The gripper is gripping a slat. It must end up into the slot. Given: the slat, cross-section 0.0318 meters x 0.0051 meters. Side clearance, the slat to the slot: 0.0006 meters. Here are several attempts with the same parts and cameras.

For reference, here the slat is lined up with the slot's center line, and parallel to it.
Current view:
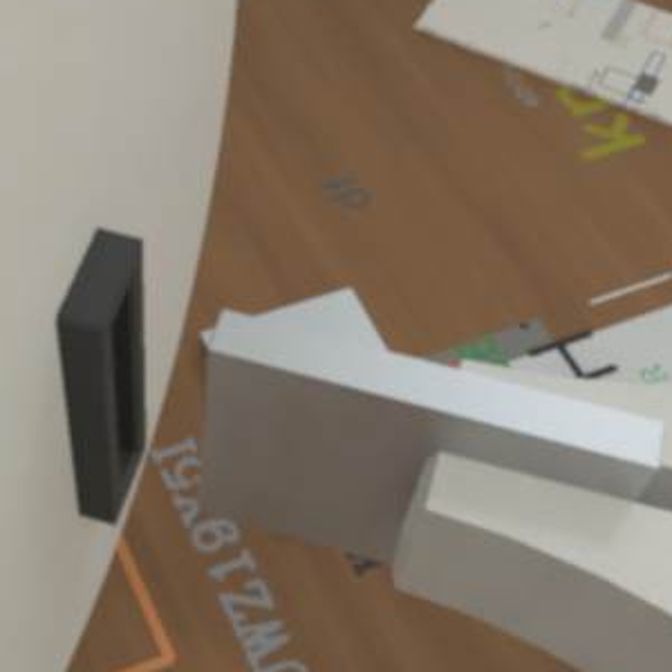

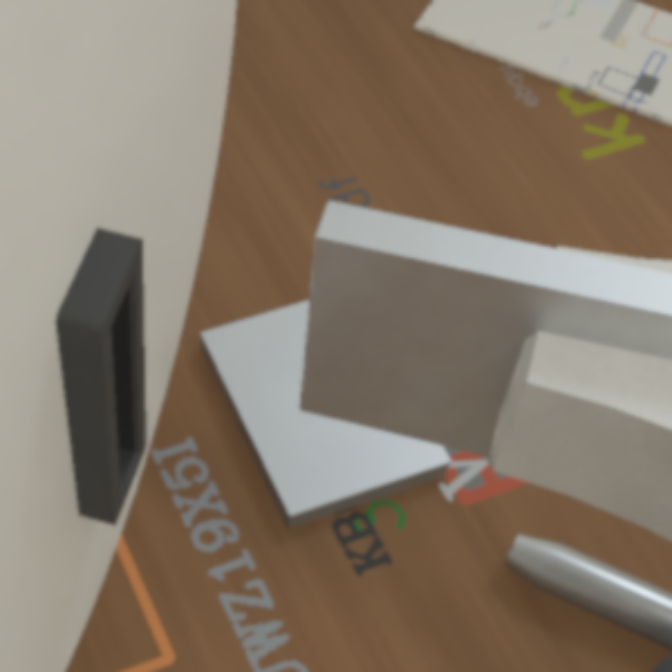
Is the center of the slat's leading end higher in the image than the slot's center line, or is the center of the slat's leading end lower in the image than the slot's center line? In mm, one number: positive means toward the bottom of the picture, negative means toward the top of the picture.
-14.1
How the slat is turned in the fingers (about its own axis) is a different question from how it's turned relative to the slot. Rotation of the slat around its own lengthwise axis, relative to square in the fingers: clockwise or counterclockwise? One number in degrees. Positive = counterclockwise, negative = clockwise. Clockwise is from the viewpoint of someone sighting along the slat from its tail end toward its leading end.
0
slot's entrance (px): (127, 397)
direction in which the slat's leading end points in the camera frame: [-0.95, -0.25, 0.19]

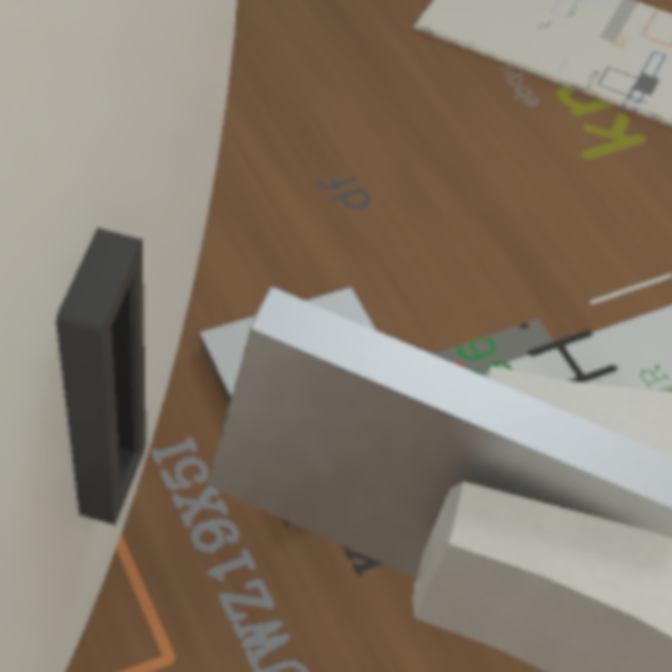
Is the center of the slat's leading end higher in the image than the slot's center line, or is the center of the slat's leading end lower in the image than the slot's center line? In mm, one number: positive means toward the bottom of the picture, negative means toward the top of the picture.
-3.1
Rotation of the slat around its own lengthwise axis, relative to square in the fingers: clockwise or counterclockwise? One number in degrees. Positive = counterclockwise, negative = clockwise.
0
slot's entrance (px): (127, 397)
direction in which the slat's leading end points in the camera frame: [-0.91, -0.41, 0.10]

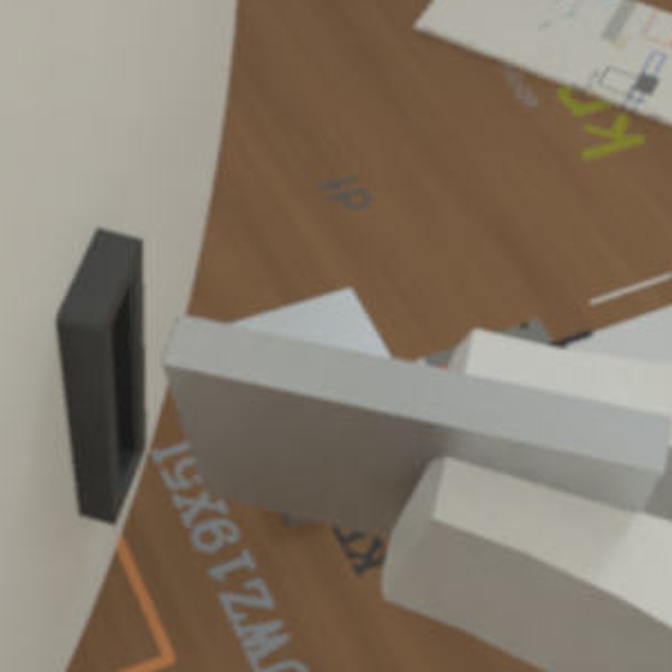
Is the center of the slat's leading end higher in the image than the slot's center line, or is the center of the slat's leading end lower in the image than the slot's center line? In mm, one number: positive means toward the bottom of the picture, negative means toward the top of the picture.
-0.1
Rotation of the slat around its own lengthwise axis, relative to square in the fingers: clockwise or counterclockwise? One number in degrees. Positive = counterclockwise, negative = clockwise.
+10
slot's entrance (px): (127, 397)
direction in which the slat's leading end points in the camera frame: [-0.94, -0.23, 0.24]

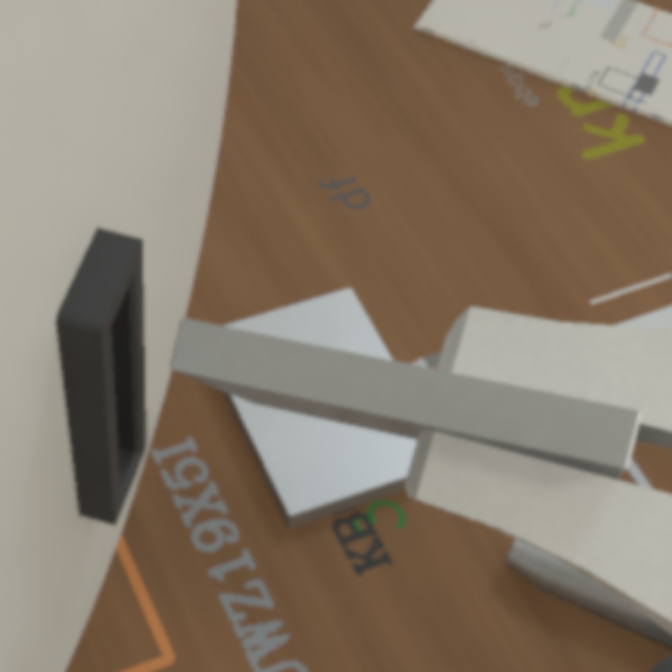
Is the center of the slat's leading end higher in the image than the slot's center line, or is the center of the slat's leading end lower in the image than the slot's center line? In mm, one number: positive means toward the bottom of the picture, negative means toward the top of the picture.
-6.0
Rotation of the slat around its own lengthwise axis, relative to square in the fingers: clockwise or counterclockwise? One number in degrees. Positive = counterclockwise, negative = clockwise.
0
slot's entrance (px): (127, 397)
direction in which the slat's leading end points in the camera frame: [-0.92, -0.23, 0.31]

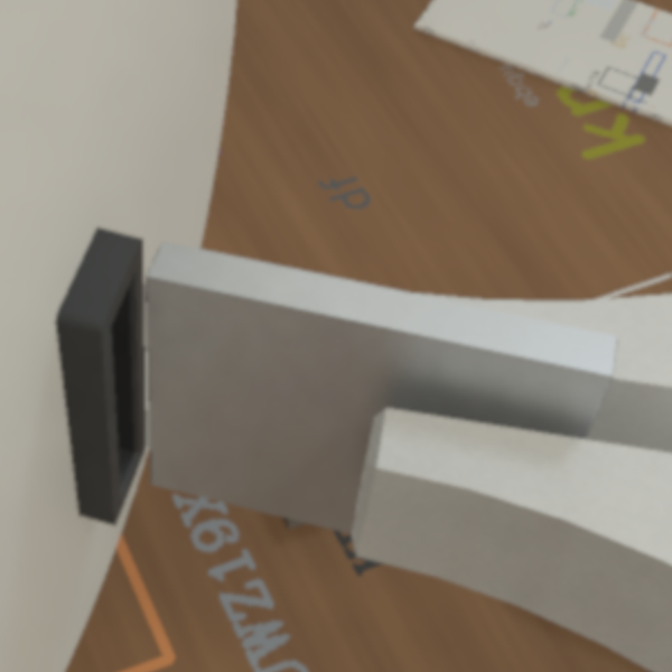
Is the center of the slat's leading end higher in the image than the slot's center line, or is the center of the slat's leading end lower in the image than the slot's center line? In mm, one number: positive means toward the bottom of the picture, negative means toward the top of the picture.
-3.3
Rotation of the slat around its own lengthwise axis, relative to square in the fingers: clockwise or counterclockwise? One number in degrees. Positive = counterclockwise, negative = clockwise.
-7
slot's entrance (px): (127, 397)
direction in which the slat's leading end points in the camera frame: [-0.95, -0.24, 0.18]

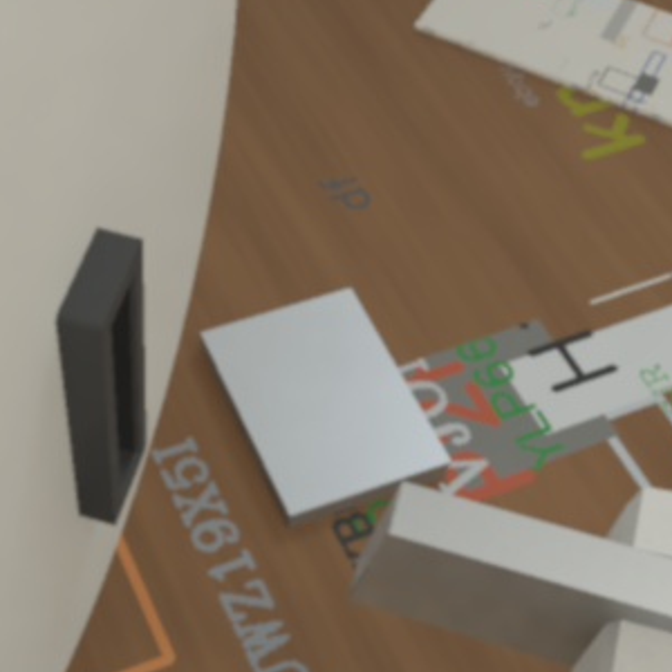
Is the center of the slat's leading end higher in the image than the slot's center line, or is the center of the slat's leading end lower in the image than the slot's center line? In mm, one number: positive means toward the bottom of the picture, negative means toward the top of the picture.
+8.5
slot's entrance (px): (127, 397)
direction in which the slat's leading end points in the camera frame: [-0.95, -0.28, 0.10]

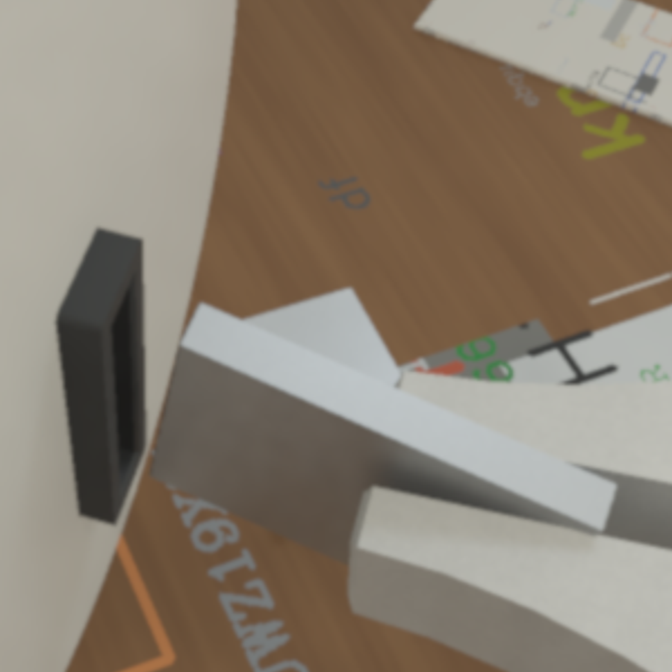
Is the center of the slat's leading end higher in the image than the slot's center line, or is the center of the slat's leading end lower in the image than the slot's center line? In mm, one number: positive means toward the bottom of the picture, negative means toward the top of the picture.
-1.1
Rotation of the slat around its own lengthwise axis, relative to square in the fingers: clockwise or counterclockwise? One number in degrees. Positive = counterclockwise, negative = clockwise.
0
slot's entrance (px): (127, 397)
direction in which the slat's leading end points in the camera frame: [-0.91, -0.41, 0.06]
